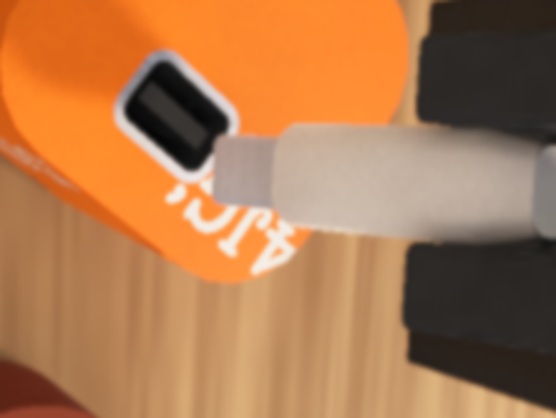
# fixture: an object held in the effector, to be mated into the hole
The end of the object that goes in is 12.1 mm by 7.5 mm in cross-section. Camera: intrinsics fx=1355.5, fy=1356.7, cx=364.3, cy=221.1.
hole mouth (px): [178, 117]
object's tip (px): [255, 172]
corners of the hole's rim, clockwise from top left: [161, 52], [235, 122], [193, 179], [116, 112]
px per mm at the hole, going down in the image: 9.2
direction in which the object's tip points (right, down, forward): [-0.71, -0.07, 0.70]
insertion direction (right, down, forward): [-0.60, -0.25, 0.76]
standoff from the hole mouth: 8 mm
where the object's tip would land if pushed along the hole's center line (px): [214, 155]
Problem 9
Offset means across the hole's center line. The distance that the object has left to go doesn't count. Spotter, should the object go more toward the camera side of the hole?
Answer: Yes
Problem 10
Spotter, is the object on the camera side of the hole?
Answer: No
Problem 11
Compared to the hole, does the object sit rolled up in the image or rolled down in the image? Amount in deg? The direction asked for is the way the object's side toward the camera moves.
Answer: 31° down
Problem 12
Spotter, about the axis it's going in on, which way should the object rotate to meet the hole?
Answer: Clockwise
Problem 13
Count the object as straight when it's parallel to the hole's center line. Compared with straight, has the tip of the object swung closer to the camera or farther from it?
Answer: closer
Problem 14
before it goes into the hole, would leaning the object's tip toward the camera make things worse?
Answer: yes
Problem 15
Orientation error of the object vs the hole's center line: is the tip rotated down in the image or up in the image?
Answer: down
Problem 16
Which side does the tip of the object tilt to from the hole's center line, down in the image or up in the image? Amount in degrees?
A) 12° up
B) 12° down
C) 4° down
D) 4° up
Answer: B
